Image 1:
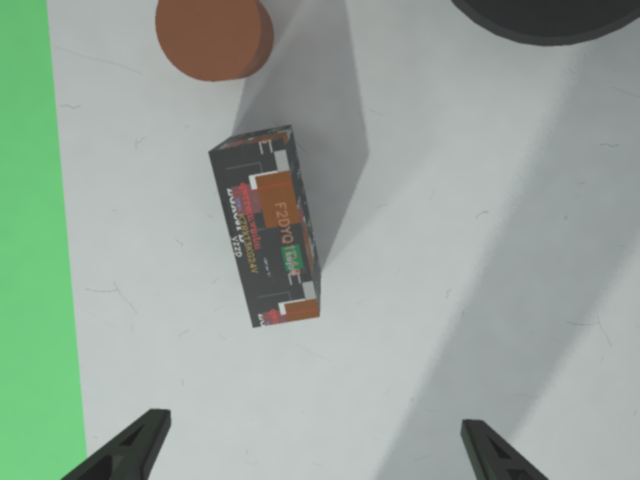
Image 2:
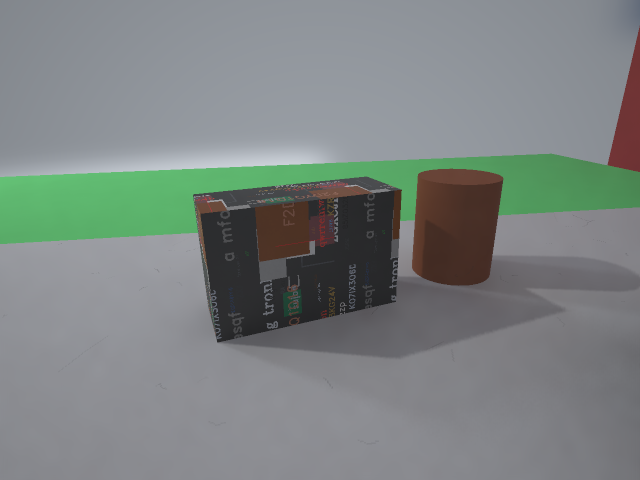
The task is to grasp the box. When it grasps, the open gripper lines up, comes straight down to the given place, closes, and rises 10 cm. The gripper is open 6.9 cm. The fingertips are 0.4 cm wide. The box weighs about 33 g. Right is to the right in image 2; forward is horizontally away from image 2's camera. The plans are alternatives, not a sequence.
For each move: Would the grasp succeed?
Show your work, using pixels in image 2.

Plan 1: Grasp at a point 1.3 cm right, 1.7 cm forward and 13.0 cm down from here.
Open fingertips: (304, 227) and (329, 292)
Their height above the table: 2.8 cm
Way in: clear.
The fingers overlap it by 2.4 cm from their tips.
Width at the pads: 3.1 cm
Once gripped, the pads press on it about 5° from head-on.
Weight: about 33 g
Center of mass: (299, 250), 0.6 cm horizontally from the middle of where it's gripped
The pads can hold that.
Answer: Yes.

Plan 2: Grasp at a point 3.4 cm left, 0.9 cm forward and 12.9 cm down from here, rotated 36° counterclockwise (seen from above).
Open fingertips: (157, 241) and (245, 288)
Their height above the table: 2.9 cm
Way in: clear.
The fingers overlap it by 2.4 cm from their tips.
They meet a corner or a slope.
That's too steep for friction to hold.
Answer: No.
